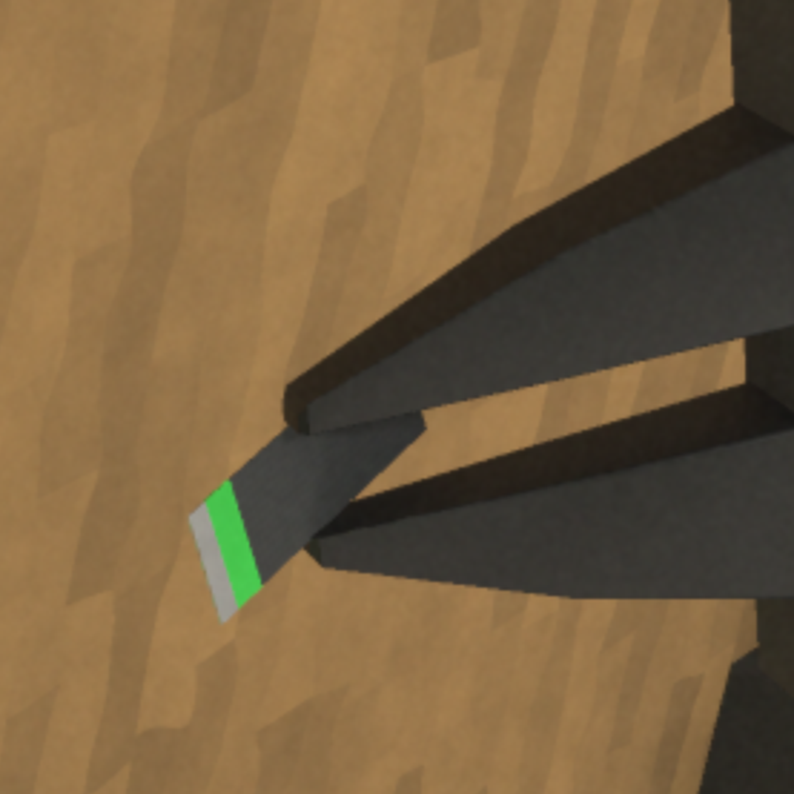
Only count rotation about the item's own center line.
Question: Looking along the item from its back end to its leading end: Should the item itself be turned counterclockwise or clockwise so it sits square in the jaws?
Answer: Counterclockwise
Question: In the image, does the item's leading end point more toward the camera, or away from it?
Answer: Toward
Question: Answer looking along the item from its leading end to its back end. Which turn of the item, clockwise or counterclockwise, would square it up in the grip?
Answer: Clockwise
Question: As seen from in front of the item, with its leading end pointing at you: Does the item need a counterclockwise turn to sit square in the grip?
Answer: No
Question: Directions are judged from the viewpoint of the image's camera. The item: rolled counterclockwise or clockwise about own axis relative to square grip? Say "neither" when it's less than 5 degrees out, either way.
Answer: Counterclockwise
